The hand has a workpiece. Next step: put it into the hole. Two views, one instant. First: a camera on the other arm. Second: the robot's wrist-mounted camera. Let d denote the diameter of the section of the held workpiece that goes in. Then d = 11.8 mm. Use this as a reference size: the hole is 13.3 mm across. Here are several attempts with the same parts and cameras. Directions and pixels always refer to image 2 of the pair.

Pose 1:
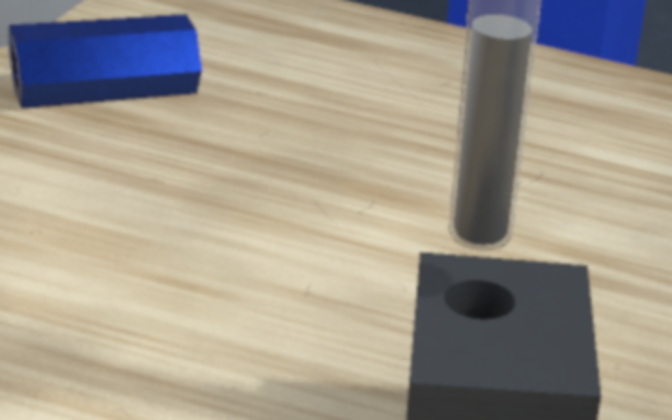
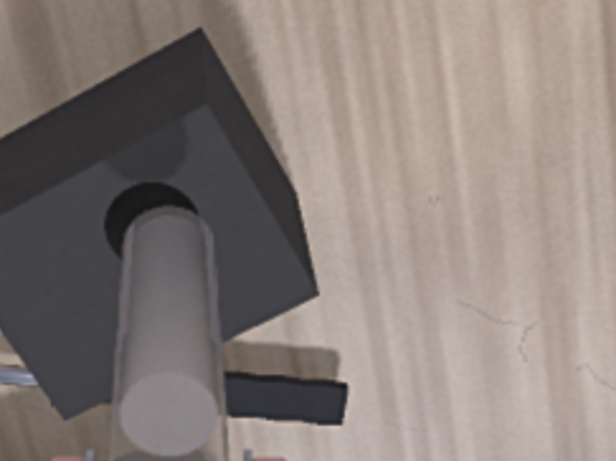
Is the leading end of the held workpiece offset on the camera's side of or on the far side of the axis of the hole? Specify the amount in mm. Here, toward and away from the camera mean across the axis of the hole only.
Camera's side, 2.6 mm
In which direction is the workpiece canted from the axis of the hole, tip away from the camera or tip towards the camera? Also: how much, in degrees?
0 degrees
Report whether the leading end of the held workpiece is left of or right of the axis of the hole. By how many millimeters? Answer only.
Right, 2.3 mm
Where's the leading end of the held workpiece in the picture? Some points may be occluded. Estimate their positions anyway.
(169, 245)
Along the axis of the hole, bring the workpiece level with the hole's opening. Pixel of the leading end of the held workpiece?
(169, 209)
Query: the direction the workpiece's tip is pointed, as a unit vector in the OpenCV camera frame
[0.00, -0.43, 0.90]
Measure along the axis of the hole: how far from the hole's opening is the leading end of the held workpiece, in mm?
11.7 mm

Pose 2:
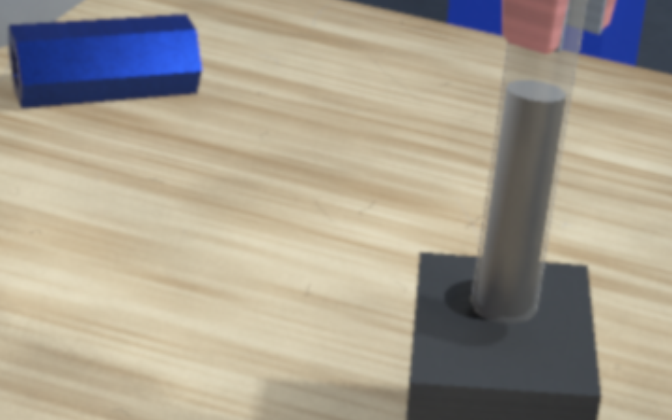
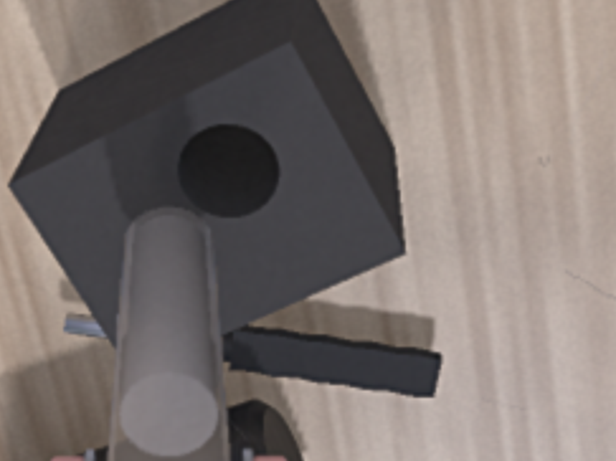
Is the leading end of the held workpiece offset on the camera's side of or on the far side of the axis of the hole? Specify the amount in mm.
Far side, 9.6 mm
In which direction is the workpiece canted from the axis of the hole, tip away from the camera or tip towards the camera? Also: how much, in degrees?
Away, 2 degrees
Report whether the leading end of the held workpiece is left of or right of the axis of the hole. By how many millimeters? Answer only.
Left, 5.5 mm
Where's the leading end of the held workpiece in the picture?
(169, 245)
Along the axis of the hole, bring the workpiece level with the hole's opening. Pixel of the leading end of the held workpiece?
(173, 228)
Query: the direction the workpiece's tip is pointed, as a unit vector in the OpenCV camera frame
[0.00, -0.43, 0.90]
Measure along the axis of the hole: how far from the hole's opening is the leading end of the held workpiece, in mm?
5.2 mm

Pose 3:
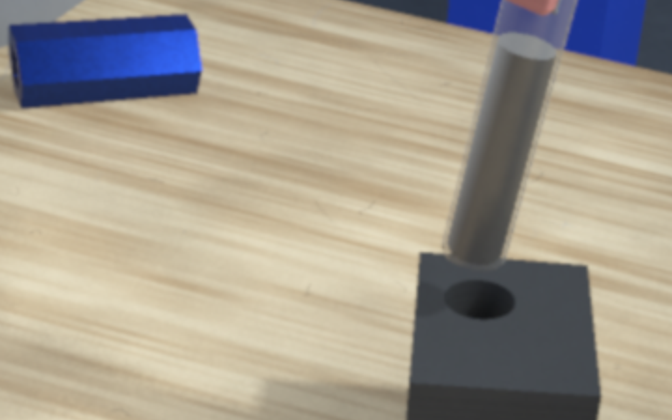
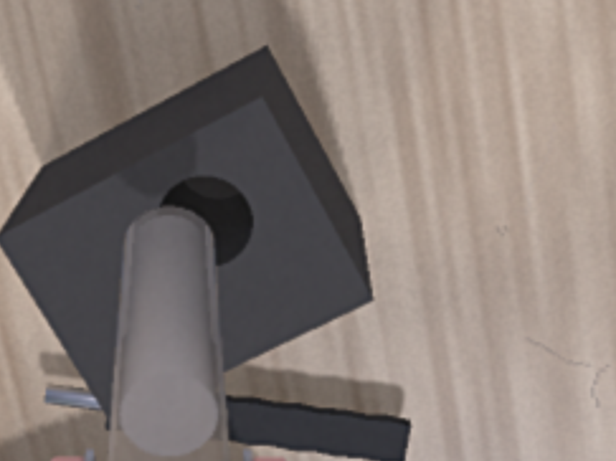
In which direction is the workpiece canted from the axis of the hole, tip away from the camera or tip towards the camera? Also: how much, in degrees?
Towards, 5 degrees
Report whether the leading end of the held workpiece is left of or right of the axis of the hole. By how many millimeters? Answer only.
Left, 3.9 mm
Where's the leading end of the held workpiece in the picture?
(169, 245)
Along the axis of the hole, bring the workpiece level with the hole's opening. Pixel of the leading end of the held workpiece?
(176, 218)
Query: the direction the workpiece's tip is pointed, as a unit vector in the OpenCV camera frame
[0.00, -0.43, 0.90]
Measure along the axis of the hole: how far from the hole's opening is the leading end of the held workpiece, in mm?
11.4 mm

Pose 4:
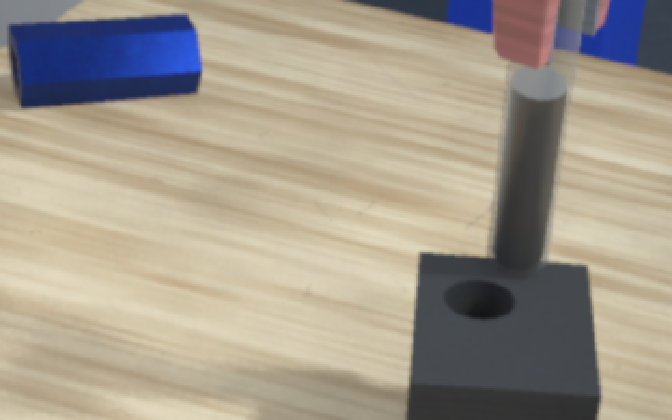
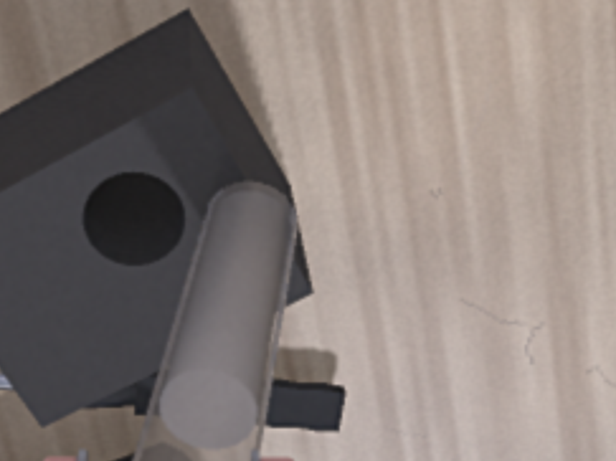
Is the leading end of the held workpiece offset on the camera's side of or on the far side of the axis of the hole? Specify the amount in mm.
0.0 mm
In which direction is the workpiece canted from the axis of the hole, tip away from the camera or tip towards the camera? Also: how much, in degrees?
Towards, 4 degrees
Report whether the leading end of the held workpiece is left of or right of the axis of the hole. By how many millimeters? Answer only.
Right, 15.1 mm
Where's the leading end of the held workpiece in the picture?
(252, 219)
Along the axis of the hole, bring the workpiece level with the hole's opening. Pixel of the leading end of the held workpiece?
(251, 214)
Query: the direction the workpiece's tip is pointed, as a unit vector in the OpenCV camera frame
[0.16, -0.50, 0.85]
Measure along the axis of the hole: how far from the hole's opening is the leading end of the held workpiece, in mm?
1.4 mm
